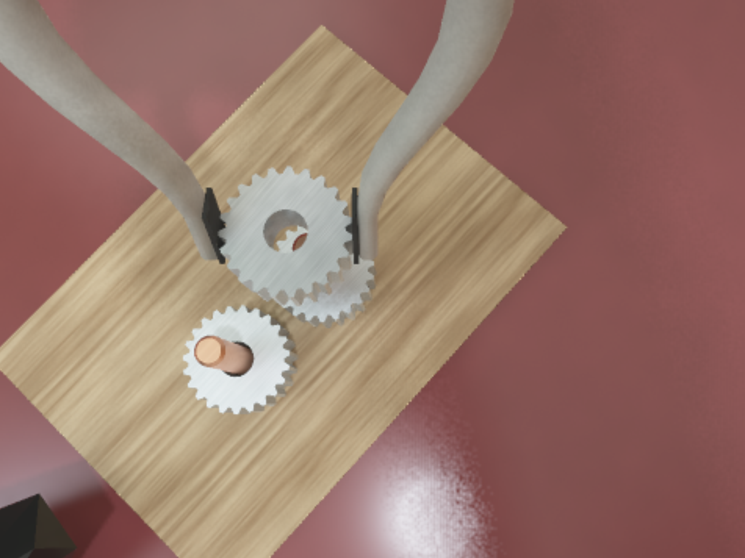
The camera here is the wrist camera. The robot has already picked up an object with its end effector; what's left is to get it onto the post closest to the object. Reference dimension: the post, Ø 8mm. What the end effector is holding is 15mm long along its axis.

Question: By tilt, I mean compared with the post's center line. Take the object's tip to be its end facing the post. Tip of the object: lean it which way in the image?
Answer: Right

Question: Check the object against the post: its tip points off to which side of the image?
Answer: Left

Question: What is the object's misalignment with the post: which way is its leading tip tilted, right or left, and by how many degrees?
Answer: Left, 3 degrees

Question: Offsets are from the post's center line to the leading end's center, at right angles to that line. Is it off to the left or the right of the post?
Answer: left

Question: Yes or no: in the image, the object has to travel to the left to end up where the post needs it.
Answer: No

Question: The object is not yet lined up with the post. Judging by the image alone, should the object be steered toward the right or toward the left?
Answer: Toward the right
